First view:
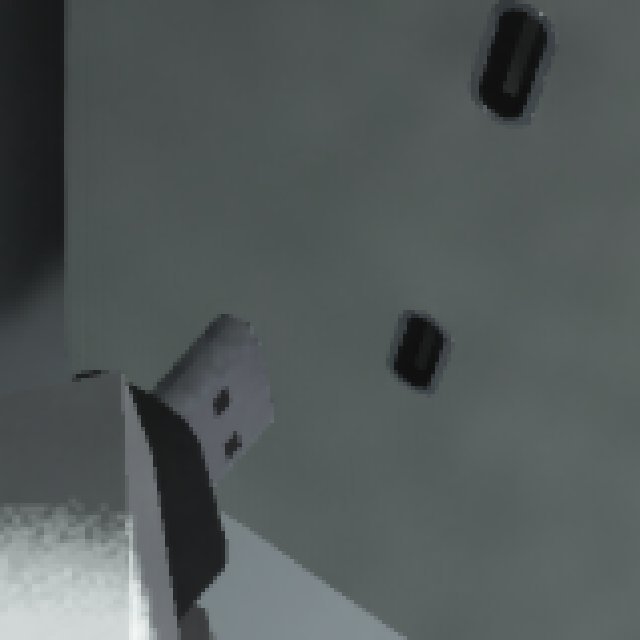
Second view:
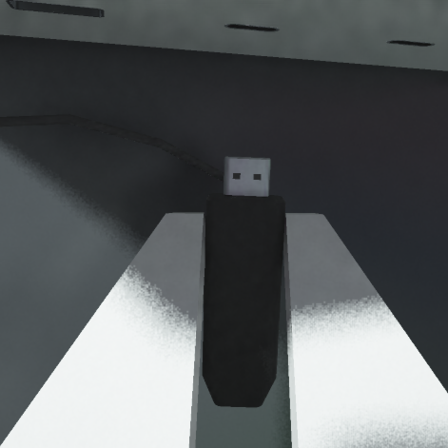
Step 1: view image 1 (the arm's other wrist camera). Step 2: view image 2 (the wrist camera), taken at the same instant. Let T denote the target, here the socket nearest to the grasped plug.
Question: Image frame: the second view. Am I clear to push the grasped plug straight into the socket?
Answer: No. Turn the grasped plug 15° clockwise, as seen from its tail end. Then push it straight in.
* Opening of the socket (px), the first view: (512, 65)
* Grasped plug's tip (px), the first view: (248, 366)
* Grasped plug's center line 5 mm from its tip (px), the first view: (185, 437)
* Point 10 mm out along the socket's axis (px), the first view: (393, 200)
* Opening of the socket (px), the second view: (252, 27)
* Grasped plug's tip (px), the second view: (247, 157)
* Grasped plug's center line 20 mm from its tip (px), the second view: (243, 265)
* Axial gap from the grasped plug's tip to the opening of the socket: 0.0218 m
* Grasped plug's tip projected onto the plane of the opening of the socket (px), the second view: (252, 27)
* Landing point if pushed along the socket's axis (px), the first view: (513, 65)

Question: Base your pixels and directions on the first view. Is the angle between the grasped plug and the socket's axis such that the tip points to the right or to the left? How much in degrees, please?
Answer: 0°
